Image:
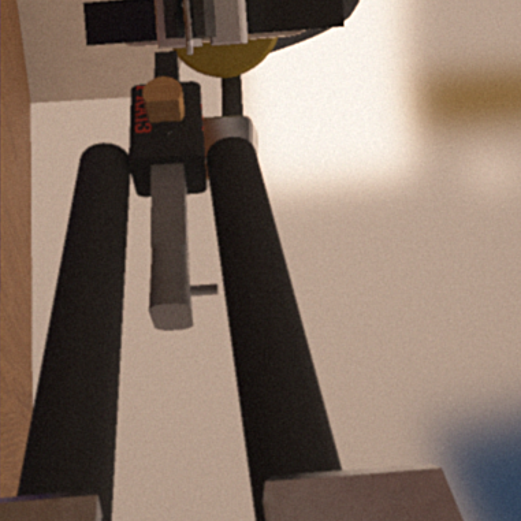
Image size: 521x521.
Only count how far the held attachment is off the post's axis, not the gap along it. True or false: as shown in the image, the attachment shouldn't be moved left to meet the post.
True

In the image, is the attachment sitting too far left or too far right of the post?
Left

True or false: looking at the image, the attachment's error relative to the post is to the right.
False

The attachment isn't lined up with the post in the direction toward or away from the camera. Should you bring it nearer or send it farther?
Farther
